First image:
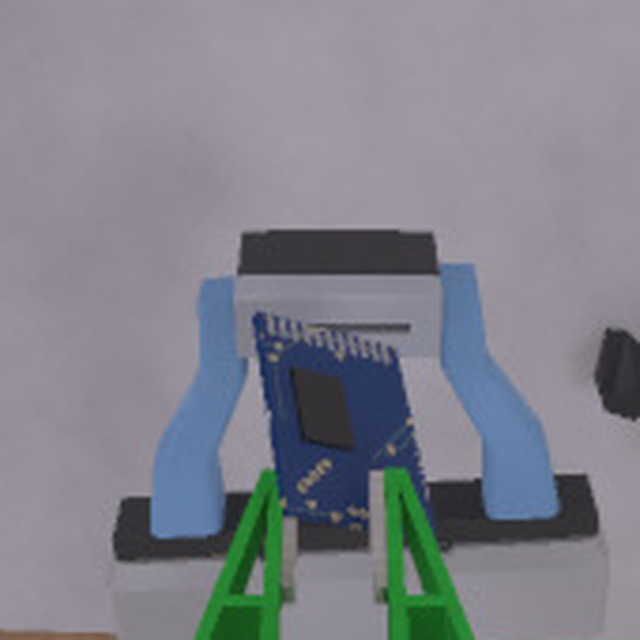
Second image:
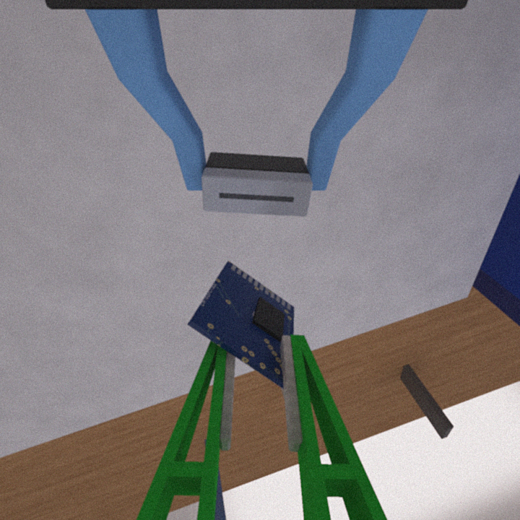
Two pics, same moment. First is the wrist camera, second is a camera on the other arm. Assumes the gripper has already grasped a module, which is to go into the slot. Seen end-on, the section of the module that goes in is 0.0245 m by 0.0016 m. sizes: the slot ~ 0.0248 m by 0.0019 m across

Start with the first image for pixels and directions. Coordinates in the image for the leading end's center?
(325, 331)

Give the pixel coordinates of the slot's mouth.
(338, 328)

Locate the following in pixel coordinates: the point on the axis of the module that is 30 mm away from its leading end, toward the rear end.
(358, 503)

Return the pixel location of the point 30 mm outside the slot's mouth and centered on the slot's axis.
(339, 439)

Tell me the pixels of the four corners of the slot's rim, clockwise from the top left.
(266, 323), (410, 323), (409, 333), (267, 333)

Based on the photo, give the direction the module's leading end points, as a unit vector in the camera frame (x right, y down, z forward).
[-0.15, -0.86, 0.48]

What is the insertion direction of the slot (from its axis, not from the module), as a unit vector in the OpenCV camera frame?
[0.00, -0.69, 0.73]

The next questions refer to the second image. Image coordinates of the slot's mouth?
(256, 197)

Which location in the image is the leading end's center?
(260, 285)

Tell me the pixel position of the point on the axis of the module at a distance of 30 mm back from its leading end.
(243, 345)

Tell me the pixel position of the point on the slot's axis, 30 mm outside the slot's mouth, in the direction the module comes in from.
(257, 251)

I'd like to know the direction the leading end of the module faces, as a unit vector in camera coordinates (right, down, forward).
[0.13, -0.34, 0.93]

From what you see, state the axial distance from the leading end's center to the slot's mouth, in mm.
24.7 mm

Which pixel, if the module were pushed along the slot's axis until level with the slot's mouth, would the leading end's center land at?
(259, 239)

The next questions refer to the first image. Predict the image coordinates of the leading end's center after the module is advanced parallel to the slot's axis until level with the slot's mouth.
(326, 246)

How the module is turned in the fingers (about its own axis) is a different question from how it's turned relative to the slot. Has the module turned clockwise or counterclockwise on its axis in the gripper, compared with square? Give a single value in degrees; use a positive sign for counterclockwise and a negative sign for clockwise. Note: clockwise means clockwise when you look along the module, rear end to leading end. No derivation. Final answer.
-32

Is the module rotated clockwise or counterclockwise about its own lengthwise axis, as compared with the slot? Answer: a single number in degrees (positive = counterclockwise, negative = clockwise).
-30

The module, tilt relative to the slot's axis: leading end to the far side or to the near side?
Near side

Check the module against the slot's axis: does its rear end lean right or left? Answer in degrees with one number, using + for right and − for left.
+9

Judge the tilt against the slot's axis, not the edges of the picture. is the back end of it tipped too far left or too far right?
right

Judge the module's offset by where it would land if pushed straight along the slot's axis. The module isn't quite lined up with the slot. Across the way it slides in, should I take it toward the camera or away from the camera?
away

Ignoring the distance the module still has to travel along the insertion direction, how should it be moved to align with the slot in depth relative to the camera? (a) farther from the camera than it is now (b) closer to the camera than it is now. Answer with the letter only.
a

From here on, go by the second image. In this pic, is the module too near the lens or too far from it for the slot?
Too far
